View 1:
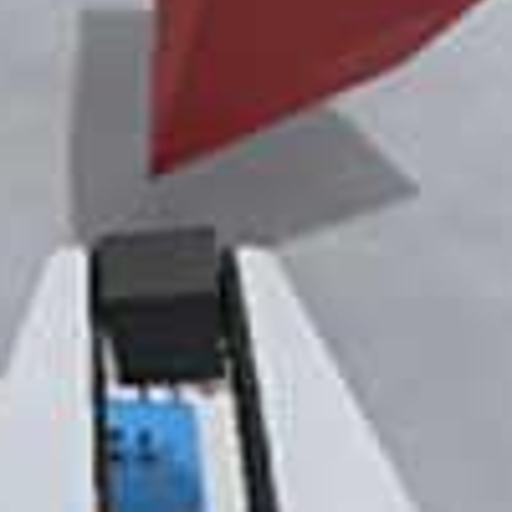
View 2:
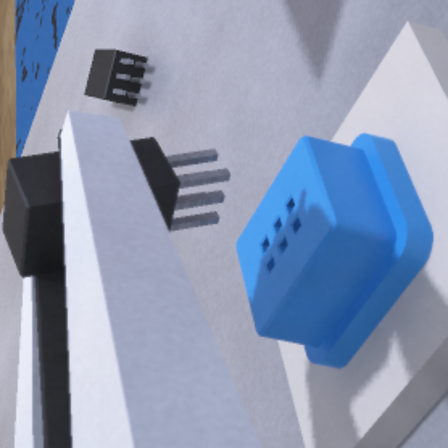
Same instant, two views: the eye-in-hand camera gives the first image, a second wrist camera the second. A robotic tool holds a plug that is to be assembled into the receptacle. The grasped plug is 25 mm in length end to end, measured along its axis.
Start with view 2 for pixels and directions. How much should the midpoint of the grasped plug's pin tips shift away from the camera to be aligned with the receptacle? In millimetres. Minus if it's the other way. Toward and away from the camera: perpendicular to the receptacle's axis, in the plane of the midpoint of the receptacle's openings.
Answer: 3
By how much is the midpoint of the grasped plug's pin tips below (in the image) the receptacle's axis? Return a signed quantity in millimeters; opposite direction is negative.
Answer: -4
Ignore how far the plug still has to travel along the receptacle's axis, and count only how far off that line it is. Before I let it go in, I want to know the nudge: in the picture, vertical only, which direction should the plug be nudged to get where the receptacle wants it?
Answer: Down
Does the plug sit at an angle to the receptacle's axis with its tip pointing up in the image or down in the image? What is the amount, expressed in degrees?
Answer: Up, 21°
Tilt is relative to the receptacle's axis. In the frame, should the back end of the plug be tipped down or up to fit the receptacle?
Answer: up
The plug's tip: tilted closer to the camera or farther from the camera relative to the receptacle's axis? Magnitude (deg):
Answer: Farther, 3°
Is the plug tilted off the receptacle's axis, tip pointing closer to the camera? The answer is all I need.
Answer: No
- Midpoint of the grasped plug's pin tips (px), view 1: (175,384)
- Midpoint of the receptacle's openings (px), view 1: (117,444)
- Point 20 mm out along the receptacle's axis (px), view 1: (141,322)
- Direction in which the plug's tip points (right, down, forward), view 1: [0.15, 0.56, 0.82]
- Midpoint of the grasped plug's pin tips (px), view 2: (216,186)
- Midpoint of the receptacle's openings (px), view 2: (279,235)
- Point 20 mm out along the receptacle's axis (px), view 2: (127,201)
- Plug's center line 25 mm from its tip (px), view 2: (14,219)
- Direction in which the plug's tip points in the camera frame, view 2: [0.97, -0.15, 0.21]
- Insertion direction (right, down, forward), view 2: [0.96, 0.21, 0.18]
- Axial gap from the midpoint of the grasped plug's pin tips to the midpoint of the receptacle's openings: 11 mm
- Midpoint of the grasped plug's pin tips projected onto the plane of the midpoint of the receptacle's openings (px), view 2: (298,204)
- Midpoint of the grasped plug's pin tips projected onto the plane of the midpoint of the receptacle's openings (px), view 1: (160,446)
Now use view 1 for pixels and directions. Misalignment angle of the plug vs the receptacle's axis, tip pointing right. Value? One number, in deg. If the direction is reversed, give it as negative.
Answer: 10
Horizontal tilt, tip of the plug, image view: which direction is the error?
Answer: Right
